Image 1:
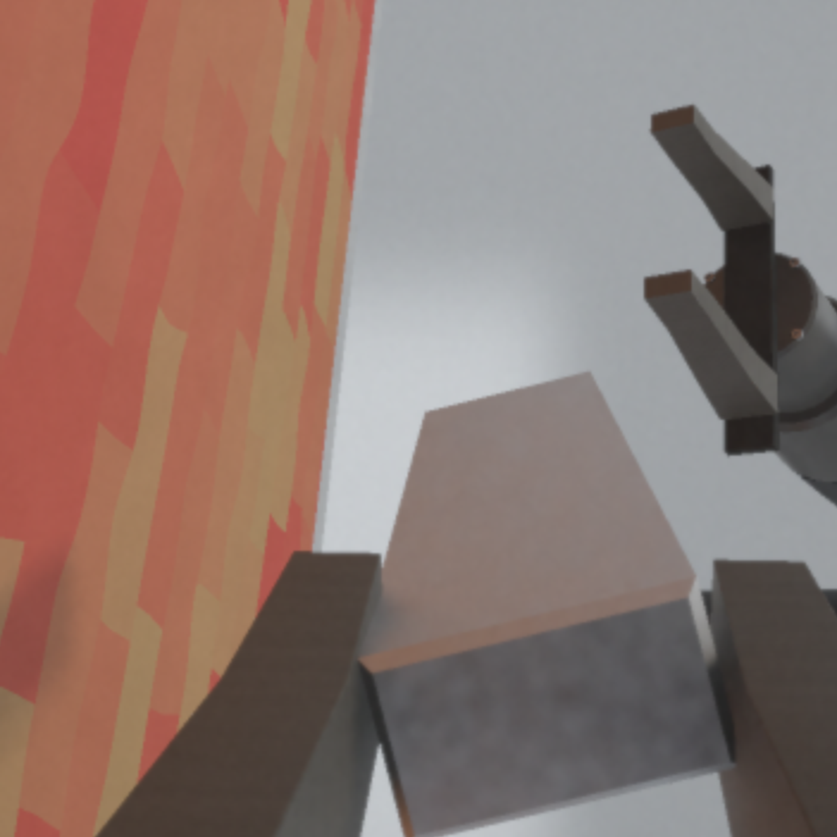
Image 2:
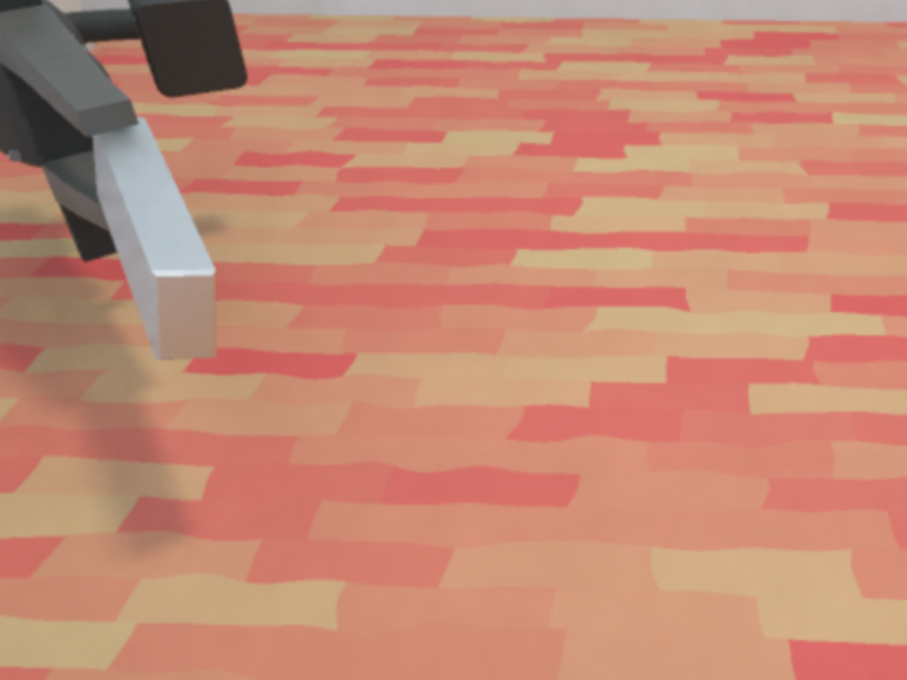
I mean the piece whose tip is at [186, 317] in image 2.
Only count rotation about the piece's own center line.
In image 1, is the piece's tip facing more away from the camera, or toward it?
away
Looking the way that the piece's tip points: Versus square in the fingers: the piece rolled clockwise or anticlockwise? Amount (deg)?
14° anticlockwise
